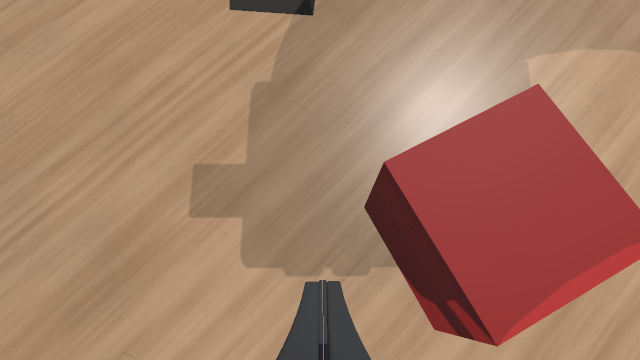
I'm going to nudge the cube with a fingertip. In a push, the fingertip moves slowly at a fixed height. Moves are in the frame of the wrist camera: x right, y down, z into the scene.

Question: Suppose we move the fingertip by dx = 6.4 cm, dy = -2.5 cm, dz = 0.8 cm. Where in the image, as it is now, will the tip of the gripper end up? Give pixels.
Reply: (465, 228)

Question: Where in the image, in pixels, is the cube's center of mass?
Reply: (480, 220)

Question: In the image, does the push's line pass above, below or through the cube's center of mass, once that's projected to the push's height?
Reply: Through it

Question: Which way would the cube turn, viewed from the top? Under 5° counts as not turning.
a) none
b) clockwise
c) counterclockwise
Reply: a

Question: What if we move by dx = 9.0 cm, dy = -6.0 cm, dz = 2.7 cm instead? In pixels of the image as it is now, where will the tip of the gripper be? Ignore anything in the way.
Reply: (502, 152)

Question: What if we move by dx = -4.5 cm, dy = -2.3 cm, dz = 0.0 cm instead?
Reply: (218, 235)
